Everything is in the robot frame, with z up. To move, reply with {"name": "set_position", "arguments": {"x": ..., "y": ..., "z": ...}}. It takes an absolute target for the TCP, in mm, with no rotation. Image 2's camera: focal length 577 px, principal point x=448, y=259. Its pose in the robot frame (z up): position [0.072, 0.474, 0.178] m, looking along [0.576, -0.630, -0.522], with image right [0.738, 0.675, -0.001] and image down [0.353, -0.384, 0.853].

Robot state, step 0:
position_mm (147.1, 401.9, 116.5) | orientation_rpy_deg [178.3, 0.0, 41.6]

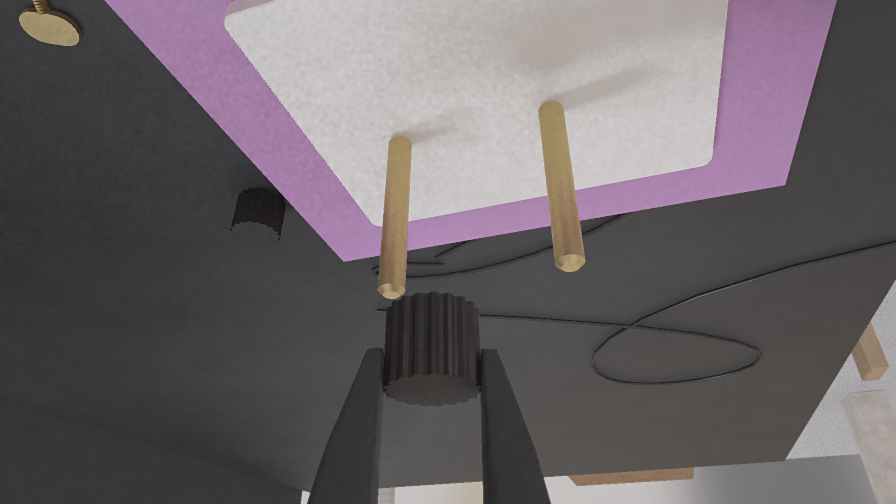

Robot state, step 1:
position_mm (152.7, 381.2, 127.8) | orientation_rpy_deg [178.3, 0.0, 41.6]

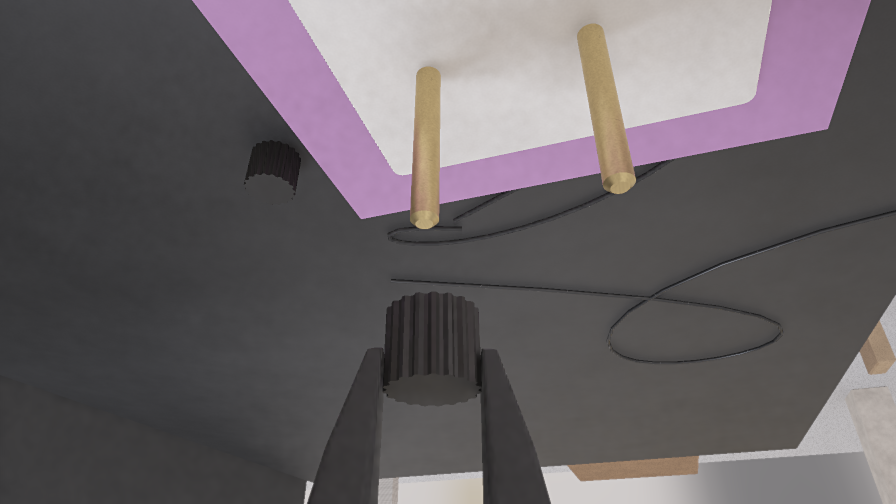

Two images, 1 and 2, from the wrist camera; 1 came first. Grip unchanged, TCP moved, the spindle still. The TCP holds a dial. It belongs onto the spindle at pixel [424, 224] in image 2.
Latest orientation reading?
[178.3, 0.0, 41.6]

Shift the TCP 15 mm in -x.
{"name": "set_position", "arguments": {"x": 137.7, "y": 381.2, "z": 127.8}}
